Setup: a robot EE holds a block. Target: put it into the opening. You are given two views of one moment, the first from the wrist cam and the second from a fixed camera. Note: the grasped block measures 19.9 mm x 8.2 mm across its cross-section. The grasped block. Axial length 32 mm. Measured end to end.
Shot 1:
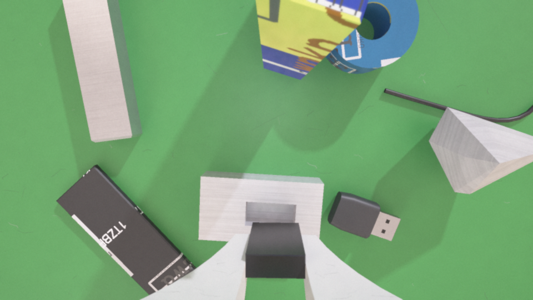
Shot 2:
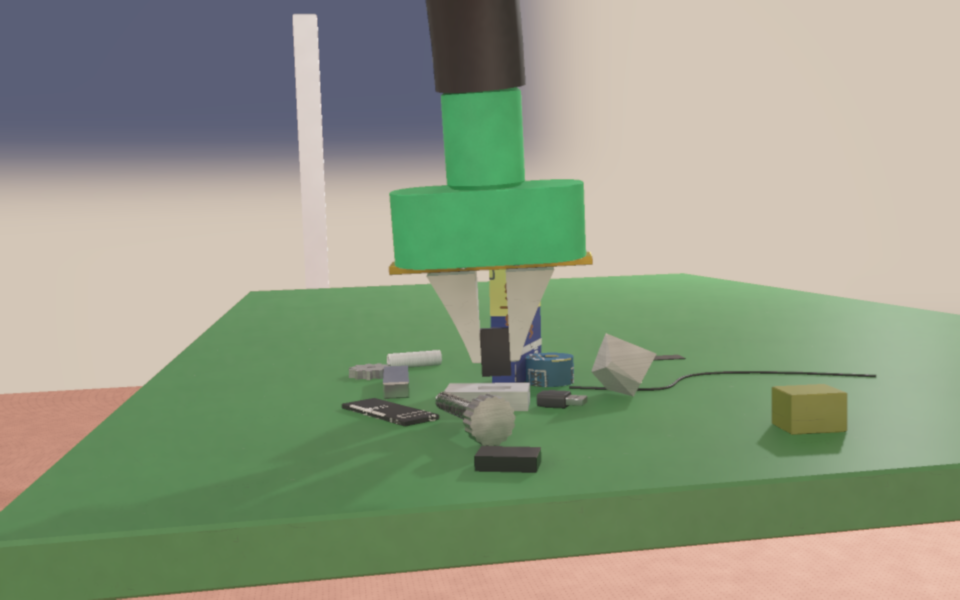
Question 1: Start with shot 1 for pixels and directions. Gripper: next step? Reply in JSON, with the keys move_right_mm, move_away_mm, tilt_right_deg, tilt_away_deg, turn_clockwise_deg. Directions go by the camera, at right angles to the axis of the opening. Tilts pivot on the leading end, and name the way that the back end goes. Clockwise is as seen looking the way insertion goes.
{"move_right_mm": -2.0, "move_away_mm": -4.2, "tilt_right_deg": 1, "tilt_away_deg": 2, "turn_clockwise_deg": 3}
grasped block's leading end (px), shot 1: [275, 231]
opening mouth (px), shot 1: [270, 215]
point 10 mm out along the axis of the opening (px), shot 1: [270, 223]
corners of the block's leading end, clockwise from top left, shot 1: [252, 222], [298, 222], [298, 241], [252, 240]
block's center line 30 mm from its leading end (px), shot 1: [275, 263]
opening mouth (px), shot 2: [494, 387]
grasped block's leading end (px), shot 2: [496, 375]
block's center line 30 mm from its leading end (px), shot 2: [494, 331]
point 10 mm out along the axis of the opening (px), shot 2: [493, 373]
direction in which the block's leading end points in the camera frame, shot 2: [0.05, 1.00, 0.07]
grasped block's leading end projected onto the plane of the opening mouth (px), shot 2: [497, 388]
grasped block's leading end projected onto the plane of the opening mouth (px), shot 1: [275, 223]
